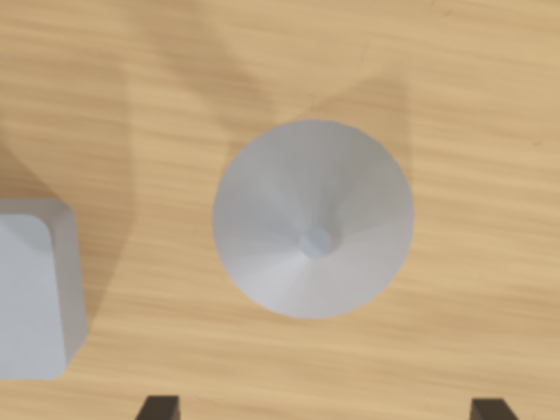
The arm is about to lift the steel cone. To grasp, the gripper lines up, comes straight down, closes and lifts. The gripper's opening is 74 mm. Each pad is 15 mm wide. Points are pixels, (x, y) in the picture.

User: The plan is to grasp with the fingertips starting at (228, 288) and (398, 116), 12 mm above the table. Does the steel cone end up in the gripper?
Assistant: No.
